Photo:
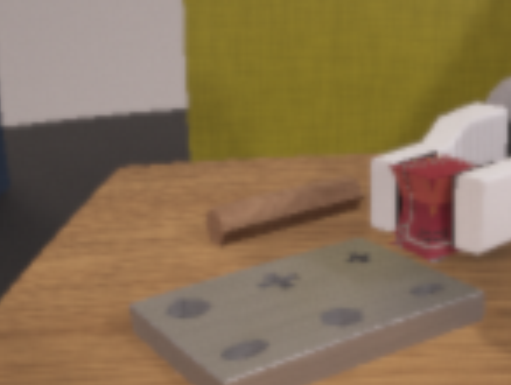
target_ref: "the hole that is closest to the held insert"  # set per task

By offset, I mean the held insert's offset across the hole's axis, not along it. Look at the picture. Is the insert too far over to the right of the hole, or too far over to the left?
right
